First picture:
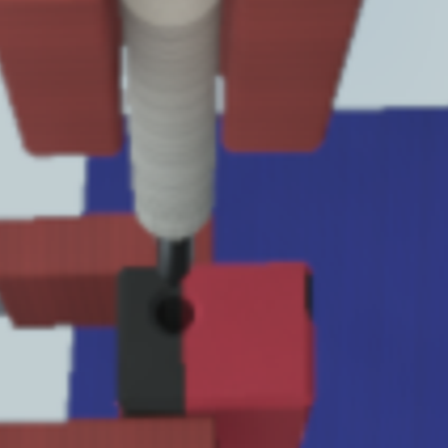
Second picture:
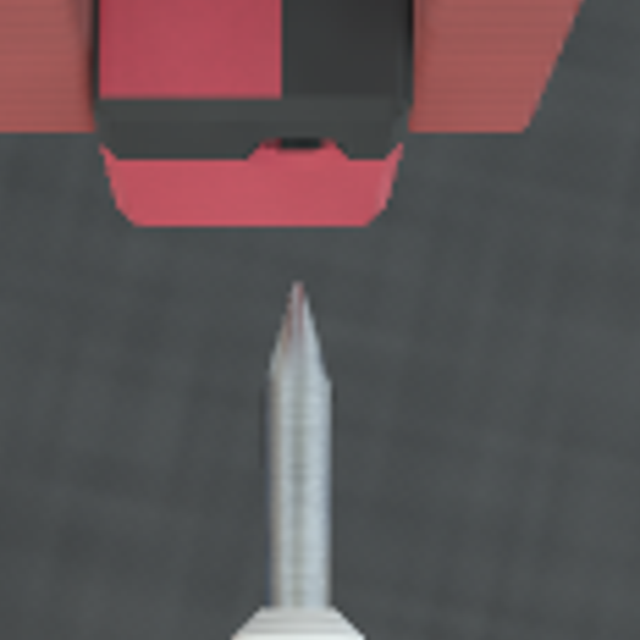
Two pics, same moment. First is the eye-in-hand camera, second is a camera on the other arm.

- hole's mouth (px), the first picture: (174, 311)
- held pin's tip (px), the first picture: (175, 285)
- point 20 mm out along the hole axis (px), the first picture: (174, 255)
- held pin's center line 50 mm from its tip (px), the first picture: (172, 101)
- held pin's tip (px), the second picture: (297, 285)
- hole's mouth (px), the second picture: (297, 155)
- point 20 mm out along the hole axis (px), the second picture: (297, 423)
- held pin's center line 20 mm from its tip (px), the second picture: (297, 552)
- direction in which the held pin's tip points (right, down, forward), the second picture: [0.00, -1.00, -0.03]
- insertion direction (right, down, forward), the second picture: [0.00, -1.00, -0.04]
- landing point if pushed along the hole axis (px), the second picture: (297, 155)
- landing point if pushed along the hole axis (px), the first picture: (175, 311)
